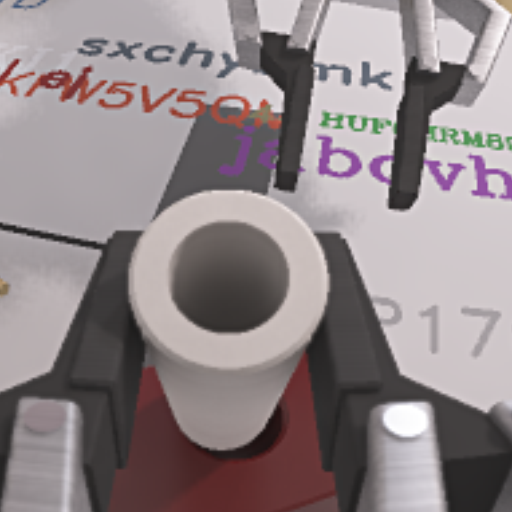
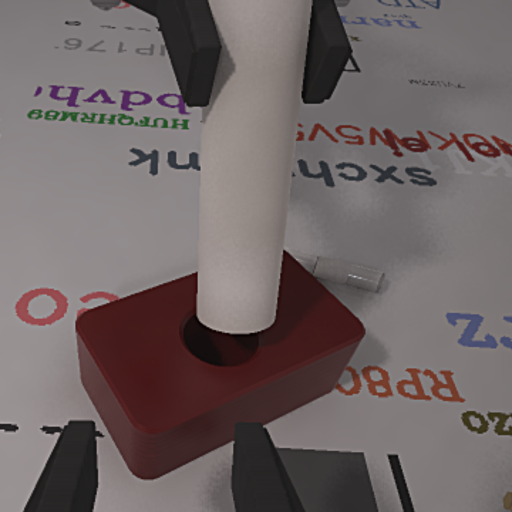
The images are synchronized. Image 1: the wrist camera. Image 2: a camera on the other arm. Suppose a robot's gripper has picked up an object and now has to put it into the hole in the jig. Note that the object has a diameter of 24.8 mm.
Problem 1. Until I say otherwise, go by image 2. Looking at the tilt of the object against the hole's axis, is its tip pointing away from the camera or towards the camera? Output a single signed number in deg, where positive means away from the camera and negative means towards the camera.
-18
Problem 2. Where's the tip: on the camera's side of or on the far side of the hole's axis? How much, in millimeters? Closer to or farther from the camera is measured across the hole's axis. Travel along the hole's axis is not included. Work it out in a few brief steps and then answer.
Image 2: tip at [235, 314], hole at [221, 333]
Image 1: tip at [222, 402], hole at [235, 415]
Let g be the gap along the axis, d the offset away from image 2's camera, and s the offset to the right in image 2
s ≈ 2.9 mm
In image 2 it looks 6.8 mm out along the axis: 0.67 g + 0.74 d - 0.01 s = 6.8
In image 1 it looks 3.2 mm out along the axis: 0.47 g - 0.81 d + 0.35 s = 3.2
Solving: g = 8.0 mm, d = 2.0 mm
Final answer: 2.0 mm to the far side
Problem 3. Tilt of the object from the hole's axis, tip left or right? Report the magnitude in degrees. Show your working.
Tip at [235, 314]
50 mm back along its center line: [247, 149]
If it were straight, that would be at [271, 174]
The difference has a component of 30.0 px left
At about 3.93 px/mm, that's 30.0 / 3.93 = 7.6 mm
Its top leans asin(7.6 / 50) = 9° that way, so its tip points right
Final answer: 9° right
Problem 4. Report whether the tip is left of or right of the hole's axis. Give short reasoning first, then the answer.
Tip at [235, 314], hole at [221, 333]
Gap along the axis ≈ 8.0 mm
Pushed straight in, it lands at [231, 331]
Its miss has a component of 8.8 px right
Scale that way ≈ 3.04 px/mm
Offset = 8.8 / 3.04 = 2.9 mm
Final answer: right
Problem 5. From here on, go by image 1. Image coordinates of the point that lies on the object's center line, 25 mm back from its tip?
[223, 383]
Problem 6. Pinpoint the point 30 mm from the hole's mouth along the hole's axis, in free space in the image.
[237, 353]
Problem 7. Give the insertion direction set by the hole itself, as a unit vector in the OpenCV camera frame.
[0.01, 0.80, 0.60]
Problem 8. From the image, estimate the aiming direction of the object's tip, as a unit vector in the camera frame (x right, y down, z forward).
[0.00, 0.55, 0.83]
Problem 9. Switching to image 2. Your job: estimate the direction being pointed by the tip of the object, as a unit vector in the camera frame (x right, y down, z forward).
[0.02, 0.86, 0.51]
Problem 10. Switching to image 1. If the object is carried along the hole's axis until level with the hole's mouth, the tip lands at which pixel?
[221, 416]
